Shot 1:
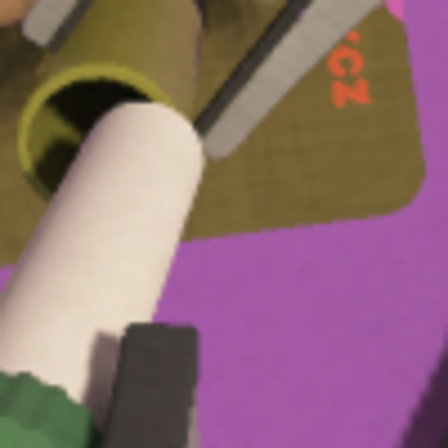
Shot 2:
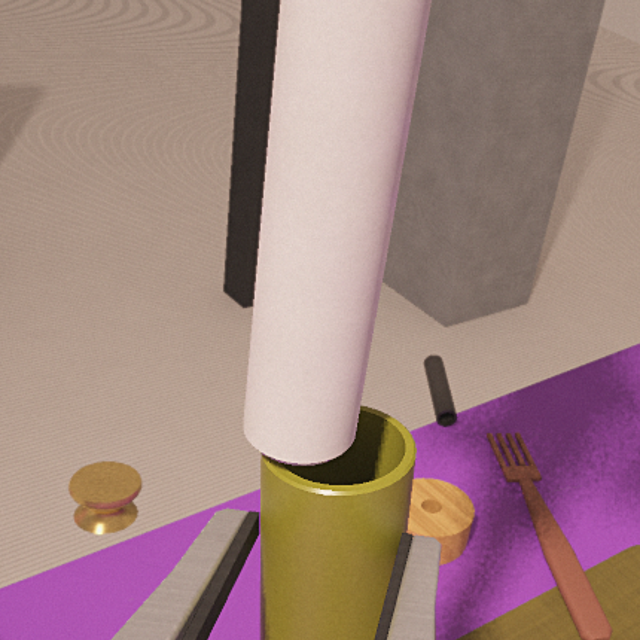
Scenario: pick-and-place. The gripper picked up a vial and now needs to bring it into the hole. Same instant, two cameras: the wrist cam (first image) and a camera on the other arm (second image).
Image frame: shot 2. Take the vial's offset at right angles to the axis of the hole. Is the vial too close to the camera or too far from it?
Too close
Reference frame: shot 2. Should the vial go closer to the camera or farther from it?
Farther
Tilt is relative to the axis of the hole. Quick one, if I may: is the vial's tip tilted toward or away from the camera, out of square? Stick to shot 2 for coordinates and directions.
Away
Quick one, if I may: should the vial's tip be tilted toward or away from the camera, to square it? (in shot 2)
Toward
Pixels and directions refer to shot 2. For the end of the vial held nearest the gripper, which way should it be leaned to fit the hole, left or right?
left
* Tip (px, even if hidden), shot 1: (144, 157)
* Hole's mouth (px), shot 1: (99, 145)
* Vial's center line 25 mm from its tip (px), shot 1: (117, 216)
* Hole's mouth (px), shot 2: (340, 444)
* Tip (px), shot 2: (299, 432)
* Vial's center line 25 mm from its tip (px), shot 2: (321, 272)
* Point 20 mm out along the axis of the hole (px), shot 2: (348, 318)
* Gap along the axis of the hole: 3 mm
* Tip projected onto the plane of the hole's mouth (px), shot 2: (299, 451)
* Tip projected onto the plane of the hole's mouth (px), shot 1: (146, 148)
